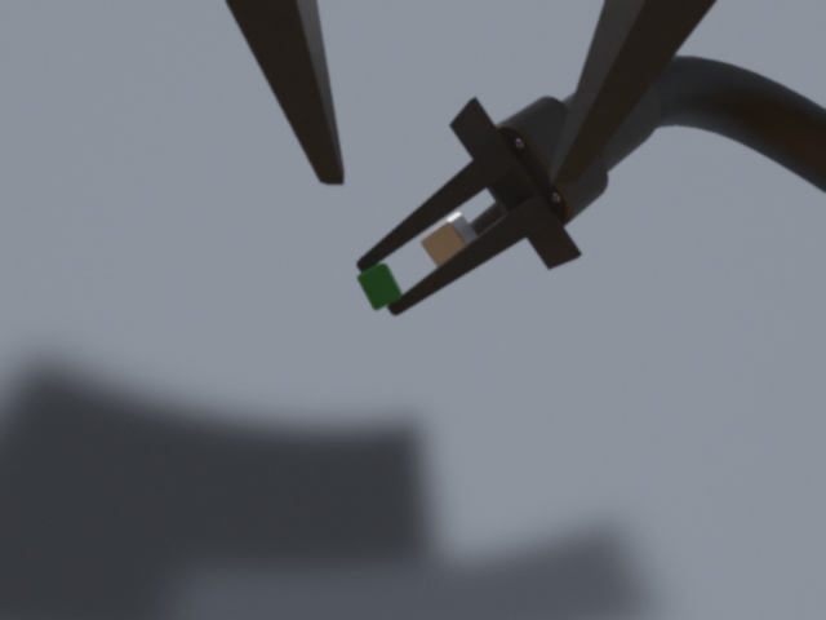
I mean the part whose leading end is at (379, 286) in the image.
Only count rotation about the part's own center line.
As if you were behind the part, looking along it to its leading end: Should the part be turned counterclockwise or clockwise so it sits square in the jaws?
clockwise

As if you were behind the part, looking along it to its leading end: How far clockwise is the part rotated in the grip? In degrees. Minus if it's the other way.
-8

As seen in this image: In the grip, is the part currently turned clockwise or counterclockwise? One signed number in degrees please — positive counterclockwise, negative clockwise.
-8
